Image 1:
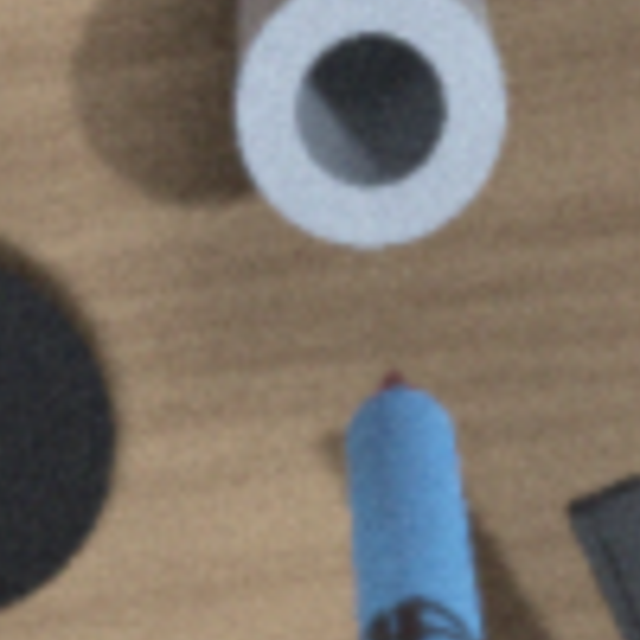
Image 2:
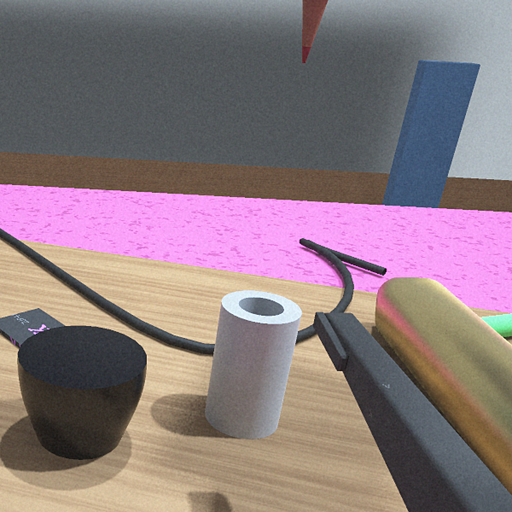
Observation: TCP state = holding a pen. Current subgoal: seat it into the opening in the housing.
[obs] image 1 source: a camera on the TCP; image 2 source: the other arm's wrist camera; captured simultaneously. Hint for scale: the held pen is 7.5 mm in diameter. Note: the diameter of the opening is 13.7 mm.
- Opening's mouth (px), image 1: (370, 111)
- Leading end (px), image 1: (393, 373)
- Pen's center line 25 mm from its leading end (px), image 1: (404, 487)
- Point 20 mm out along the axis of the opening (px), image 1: (376, 168)
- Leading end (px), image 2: (303, 63)
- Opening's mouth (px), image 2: (261, 306)
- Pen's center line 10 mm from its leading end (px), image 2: (311, 19)
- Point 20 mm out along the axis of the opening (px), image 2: (272, 244)
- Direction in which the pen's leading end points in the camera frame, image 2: [-0.05, 0.89, 0.45]
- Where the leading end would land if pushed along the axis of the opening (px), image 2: (259, 309)
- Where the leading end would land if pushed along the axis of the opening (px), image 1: (370, 137)

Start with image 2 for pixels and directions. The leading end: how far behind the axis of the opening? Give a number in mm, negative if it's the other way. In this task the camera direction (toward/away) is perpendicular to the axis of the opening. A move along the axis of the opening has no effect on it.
-2

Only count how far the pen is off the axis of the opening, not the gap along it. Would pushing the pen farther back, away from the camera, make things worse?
No

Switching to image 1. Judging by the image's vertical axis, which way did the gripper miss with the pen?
Down

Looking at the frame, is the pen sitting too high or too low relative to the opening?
Too low

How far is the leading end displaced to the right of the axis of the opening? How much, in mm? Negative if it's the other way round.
0
